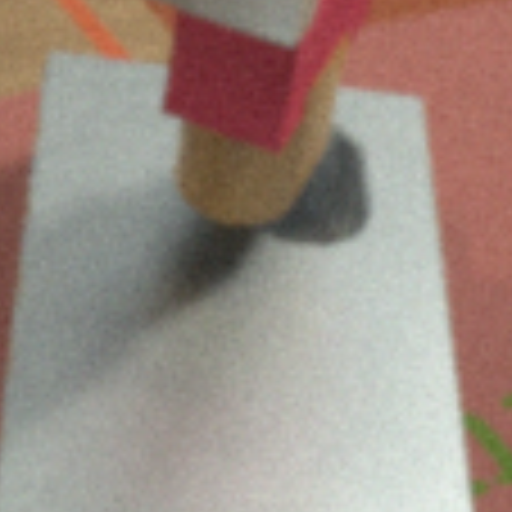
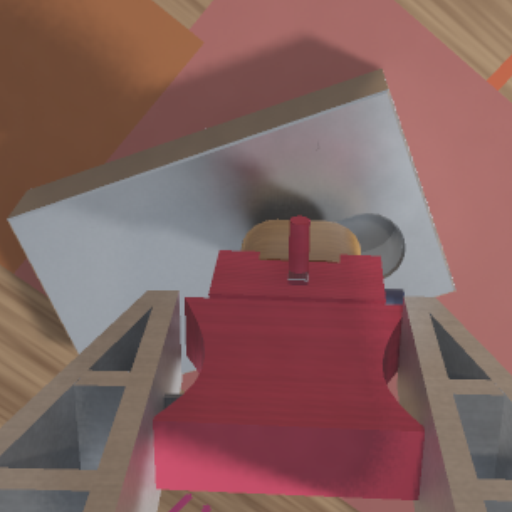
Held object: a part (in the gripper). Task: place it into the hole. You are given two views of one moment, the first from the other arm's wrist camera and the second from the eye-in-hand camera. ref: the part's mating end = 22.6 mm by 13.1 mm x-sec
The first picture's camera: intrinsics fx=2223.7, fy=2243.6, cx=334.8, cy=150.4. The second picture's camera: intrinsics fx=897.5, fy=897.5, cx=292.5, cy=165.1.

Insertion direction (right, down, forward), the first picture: [-0.17, 0.80, 0.57]
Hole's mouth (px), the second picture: (343, 256)
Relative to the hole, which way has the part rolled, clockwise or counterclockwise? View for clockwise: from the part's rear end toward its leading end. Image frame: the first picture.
Clockwise
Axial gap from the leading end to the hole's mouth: 5.3 mm
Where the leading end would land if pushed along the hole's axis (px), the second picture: (301, 237)
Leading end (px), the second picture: (301, 249)
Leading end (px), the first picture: (249, 163)
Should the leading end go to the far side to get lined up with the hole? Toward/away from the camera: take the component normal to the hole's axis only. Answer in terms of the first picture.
Yes
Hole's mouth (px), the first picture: (301, 175)
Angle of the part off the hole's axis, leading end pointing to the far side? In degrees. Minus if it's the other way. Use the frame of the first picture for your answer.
2
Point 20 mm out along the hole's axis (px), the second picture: (347, 309)
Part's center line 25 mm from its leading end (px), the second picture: (296, 321)
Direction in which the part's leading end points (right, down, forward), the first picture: [-0.17, 0.79, 0.59]
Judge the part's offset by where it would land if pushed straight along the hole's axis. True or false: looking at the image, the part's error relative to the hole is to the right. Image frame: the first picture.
False
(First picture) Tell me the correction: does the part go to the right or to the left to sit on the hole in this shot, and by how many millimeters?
To the right, 5.7 millimeters
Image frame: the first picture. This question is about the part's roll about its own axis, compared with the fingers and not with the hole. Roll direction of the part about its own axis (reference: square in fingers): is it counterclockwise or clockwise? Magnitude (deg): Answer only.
0 degrees
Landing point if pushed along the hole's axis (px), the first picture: (242, 203)
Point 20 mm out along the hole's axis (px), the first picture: (332, 21)
